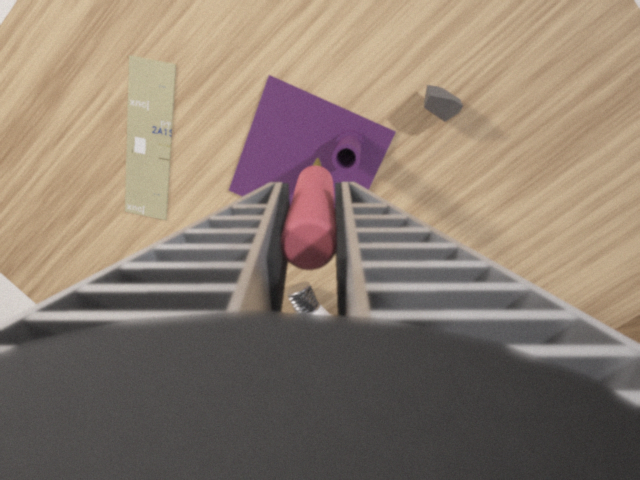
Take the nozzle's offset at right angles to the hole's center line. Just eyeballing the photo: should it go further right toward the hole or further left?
It should go further right.
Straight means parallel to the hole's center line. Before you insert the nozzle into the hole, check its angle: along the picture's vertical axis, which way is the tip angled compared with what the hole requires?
Up
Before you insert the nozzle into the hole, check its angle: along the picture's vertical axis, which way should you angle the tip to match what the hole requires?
Down
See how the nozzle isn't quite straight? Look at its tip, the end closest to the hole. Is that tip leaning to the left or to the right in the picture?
Left
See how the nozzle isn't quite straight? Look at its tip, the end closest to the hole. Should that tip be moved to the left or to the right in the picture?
Right
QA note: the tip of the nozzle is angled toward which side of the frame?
Left
